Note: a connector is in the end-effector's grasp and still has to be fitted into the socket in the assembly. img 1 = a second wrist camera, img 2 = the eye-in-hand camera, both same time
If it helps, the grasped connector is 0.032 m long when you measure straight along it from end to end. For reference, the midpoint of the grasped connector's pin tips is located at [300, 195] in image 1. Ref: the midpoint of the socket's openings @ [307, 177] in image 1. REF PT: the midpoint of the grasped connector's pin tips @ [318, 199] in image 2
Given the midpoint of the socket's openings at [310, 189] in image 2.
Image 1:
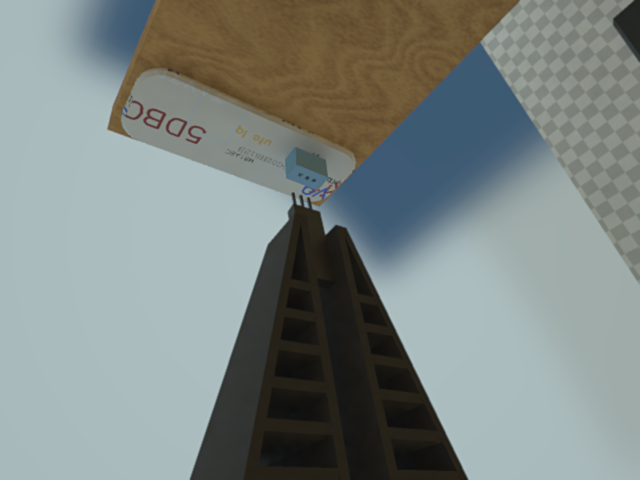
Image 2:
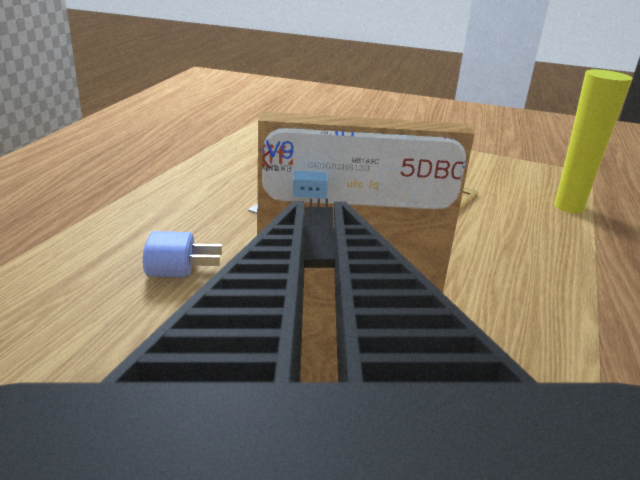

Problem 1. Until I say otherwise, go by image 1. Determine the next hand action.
Tilt the connector's back end 4 degrees left and 7 degrees to the far side, pivoting on its tip. Twist it 4 degrees clockwise, as seen from its back end. Move the connector 2 mm right and 2 mm to the far side. Then slide it straight in.
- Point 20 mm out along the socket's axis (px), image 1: [312, 230]
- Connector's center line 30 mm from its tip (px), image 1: [316, 275]
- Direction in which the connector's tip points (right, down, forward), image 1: [-0.16, -0.72, 0.68]
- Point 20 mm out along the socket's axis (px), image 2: [309, 216]
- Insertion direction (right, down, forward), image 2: [0.00, -0.49, 0.87]
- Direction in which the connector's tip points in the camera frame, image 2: [-0.01, -0.61, 0.79]
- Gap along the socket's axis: 8 mm
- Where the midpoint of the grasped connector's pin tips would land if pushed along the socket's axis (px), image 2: [318, 189]
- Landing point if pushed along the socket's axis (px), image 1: [298, 175]
